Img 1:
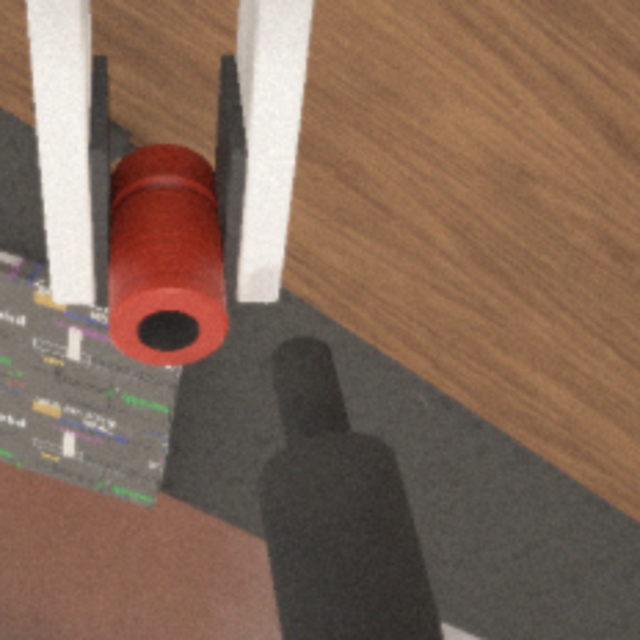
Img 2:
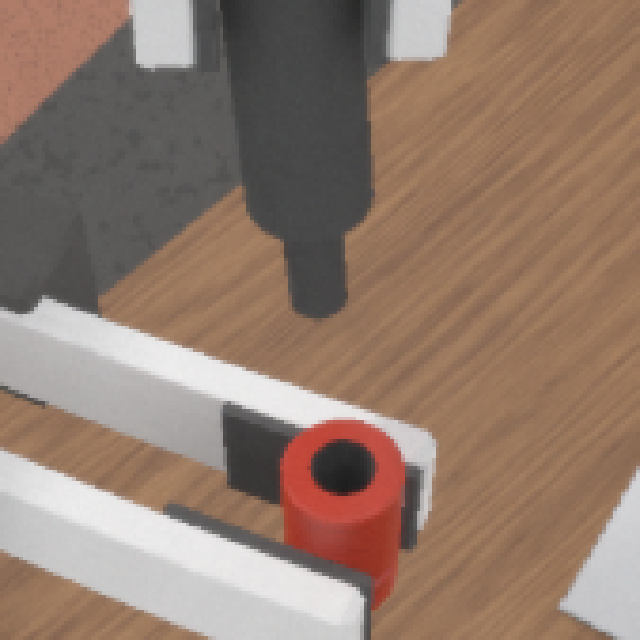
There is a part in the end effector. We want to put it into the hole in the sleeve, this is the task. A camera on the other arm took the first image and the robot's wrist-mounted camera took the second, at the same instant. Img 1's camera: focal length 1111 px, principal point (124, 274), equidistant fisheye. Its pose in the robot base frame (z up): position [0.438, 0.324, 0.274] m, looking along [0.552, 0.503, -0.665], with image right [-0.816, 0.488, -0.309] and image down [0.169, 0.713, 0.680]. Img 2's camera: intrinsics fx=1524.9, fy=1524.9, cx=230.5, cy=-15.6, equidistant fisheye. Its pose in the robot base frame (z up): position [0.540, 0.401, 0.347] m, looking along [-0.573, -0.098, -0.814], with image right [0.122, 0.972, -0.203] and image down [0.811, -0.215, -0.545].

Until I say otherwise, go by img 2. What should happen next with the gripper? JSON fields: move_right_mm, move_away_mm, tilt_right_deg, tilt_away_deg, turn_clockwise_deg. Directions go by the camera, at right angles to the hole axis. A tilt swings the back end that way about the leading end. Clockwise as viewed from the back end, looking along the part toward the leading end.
{"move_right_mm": 2.4, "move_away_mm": -13.7, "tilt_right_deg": 3, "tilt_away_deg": -5, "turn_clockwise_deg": 0}
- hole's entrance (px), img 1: (168, 331)
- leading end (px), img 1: (299, 357)
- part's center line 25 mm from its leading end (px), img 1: (352, 590)
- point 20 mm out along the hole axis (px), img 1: (173, 500)
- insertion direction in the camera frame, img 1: [0.00, -0.73, 0.68]
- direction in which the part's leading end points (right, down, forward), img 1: [-0.06, -0.67, 0.74]
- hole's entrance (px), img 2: (343, 467)
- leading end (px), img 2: (318, 298)
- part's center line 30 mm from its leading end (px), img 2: (296, 60)
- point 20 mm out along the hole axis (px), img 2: (344, 349)
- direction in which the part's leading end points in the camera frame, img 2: [0.10, 0.81, 0.57]
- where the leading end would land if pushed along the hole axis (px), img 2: (319, 355)
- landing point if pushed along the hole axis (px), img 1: (289, 279)

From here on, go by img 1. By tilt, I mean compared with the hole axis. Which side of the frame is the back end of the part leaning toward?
Right

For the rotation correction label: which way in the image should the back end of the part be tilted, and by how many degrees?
Left, 4°
